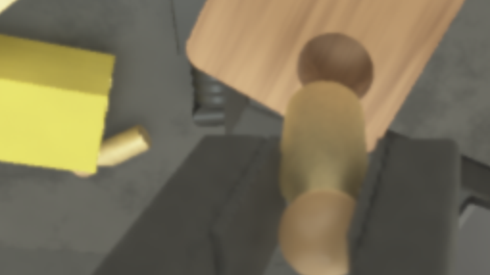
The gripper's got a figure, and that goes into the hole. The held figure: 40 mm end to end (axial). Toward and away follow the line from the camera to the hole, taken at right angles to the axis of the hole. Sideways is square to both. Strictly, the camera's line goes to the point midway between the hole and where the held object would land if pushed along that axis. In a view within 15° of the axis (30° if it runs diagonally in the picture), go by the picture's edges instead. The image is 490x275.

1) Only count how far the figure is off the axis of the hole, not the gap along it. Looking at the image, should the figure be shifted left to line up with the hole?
Yes
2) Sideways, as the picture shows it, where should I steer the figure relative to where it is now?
Further left
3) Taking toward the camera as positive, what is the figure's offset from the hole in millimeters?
-2.8 mm
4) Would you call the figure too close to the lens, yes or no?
No
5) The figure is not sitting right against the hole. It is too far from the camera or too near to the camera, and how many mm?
Too far from the camera, by 2.8 mm.
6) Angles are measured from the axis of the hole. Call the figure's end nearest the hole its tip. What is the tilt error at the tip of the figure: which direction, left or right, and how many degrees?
Left, 11.4°
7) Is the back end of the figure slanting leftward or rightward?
It slants rightward.
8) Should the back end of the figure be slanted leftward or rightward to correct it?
It should be slanted leftward.
